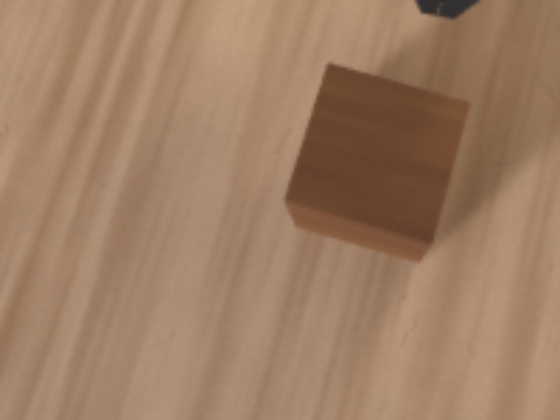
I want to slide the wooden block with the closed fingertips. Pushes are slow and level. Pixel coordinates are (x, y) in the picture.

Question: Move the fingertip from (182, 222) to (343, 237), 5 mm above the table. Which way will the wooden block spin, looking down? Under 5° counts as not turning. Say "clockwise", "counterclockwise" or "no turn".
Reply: counterclockwise
